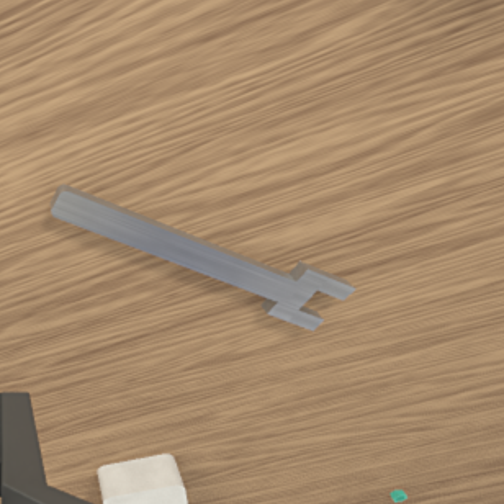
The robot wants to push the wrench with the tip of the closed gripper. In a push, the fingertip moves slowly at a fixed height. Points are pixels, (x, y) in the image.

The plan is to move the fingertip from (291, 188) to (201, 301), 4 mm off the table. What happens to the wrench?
It slides, and turns clockwise by about 20° (seen from above).
